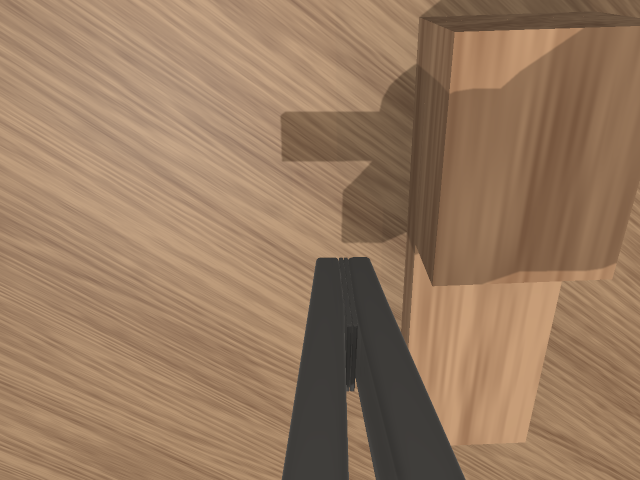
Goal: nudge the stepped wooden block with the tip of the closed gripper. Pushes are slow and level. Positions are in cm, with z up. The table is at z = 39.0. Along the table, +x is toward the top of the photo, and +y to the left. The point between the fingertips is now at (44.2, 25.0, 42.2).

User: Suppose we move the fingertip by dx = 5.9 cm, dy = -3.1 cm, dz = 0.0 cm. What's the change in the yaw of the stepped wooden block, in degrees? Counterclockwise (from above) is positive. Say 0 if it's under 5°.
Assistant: -11

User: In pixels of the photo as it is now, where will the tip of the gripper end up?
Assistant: (488, 63)
